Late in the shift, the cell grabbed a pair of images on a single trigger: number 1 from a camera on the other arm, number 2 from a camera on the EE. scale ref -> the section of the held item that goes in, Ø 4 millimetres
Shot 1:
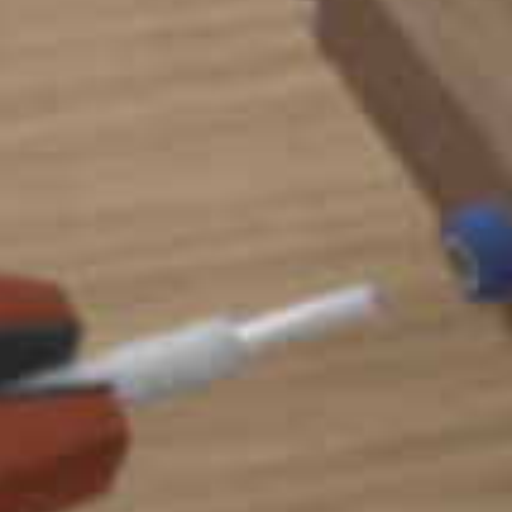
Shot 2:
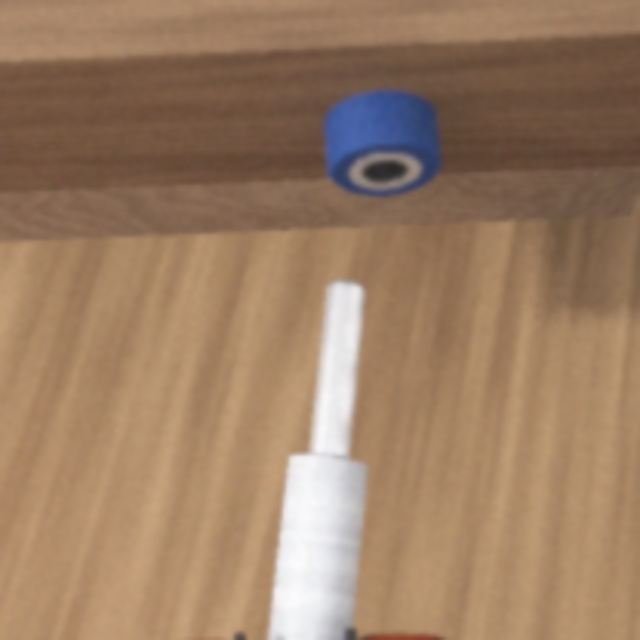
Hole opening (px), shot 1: (461, 262)
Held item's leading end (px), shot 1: (375, 298)
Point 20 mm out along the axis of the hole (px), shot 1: (308, 320)
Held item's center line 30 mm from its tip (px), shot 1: (141, 375)
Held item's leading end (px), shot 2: (347, 283)
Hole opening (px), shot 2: (385, 171)
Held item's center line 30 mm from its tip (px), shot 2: (315, 592)
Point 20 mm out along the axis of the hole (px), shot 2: (402, 358)
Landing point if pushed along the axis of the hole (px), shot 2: (341, 203)
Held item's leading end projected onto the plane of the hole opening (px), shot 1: (443, 272)

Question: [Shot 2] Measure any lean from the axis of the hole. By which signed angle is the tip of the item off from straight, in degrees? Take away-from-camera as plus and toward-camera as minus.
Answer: -7.8°

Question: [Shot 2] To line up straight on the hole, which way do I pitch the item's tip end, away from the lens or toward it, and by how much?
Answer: Away from the lens, 7.8°

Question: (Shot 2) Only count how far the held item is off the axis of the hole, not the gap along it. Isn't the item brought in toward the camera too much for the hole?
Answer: No

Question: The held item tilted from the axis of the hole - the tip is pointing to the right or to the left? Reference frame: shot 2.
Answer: Right

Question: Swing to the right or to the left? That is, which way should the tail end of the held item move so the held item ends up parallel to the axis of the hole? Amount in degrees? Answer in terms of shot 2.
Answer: Right, 9.8°
